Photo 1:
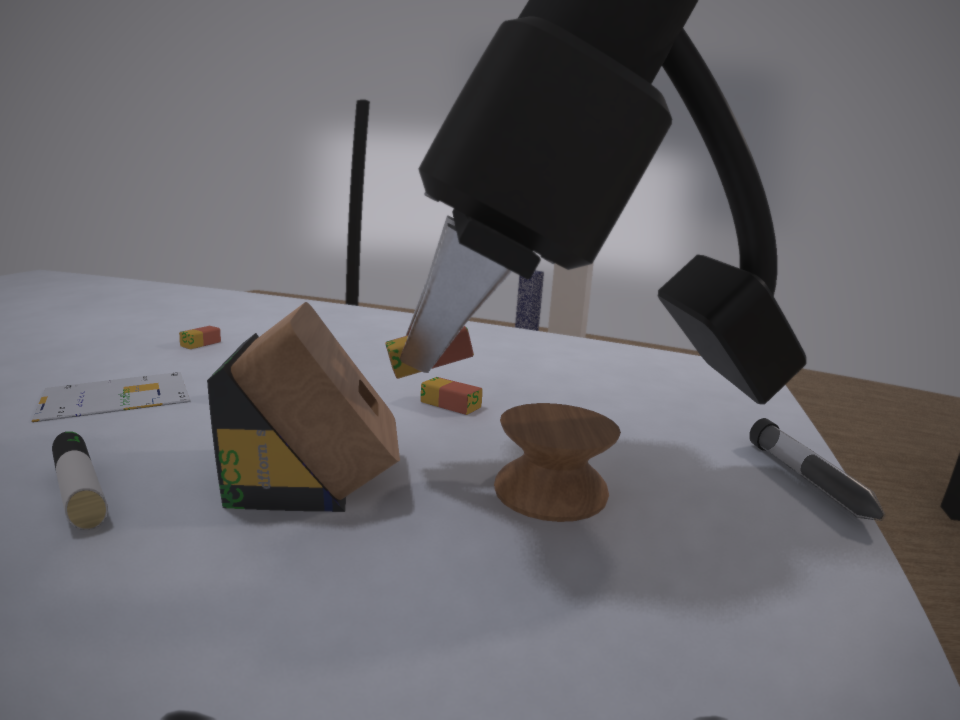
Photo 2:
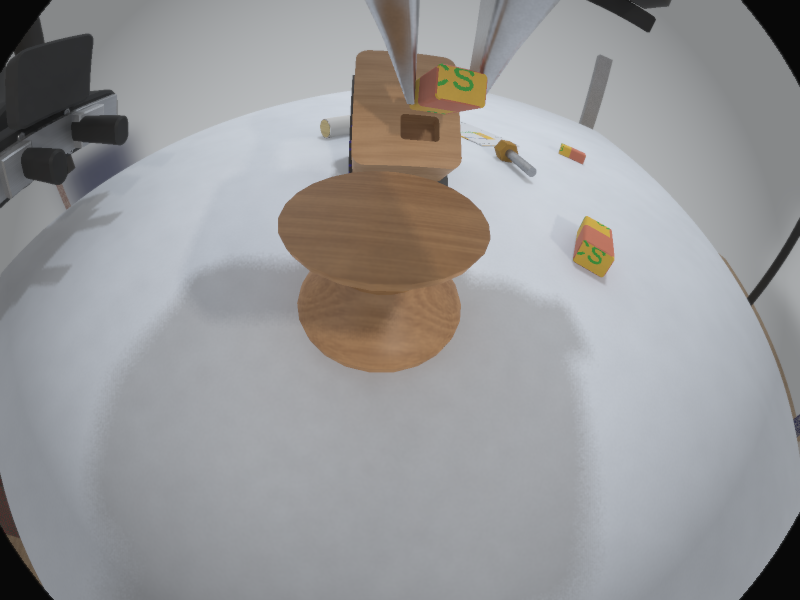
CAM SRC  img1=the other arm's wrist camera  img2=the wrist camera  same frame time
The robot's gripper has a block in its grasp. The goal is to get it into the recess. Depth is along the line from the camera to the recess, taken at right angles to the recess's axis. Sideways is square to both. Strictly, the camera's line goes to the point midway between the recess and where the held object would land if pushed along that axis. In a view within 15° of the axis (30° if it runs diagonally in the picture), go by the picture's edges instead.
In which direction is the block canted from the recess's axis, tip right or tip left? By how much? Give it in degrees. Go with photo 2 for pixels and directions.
left, 13°
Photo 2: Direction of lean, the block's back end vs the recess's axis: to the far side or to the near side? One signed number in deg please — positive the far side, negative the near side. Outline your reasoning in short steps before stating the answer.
Tip at (430, 98)
20 mm back along its center line: (452, 89)
If it were straight, that would be at (447, 67)
The difference has a component of 14.0 px to the near side
At about 2.49 px/mm, that's 14.0 / 2.49 = 5.6 mm
Its back end leans asin(5.6 / 20) = 16° that way, so its tip points to the far side
Final answer: -16
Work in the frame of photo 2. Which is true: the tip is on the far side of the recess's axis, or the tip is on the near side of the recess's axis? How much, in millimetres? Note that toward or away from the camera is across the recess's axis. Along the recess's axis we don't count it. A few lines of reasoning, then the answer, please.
Photo 2: tip at (430, 98), recess at (420, 127)
Photo 1: tip at (390, 360), recess at (368, 397)
Let g be the gap along the axis, d the offset away from photo 2's camera, and s the offset to the right in photo 2
s ≈ -1.9 mm
In photo 2 it looks 11.5 mm out along the axis: 0.46 g + 0.89 d + 0.02 s = 11.5
In photo 1 it looks 13.2 mm out along the axis: 0.98 g + 0.03 d + 0.21 s = 13.2
Solving: g = 13.7 mm, d = 5.9 mm
Final answer: far side, 5.9 mm
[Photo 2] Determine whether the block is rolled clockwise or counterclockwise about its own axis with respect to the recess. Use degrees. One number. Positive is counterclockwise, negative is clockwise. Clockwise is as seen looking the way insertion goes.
-1
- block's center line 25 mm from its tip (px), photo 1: (460, 339)
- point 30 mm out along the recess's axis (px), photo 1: (440, 347)
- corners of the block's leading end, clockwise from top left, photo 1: (384, 342), (388, 350), (396, 378), (392, 368)
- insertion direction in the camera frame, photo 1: [-0.82, 0.57, -0.01]
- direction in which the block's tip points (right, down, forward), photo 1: [-0.94, 0.28, -0.20]
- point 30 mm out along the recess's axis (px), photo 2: (442, 89)
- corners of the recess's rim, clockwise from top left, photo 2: (400, 113), (439, 117), (439, 142), (400, 139)
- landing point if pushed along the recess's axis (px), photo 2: (421, 114)
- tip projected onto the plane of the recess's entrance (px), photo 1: (358, 382)
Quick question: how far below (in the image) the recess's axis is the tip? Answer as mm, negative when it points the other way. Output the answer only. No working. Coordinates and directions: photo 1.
-6.1
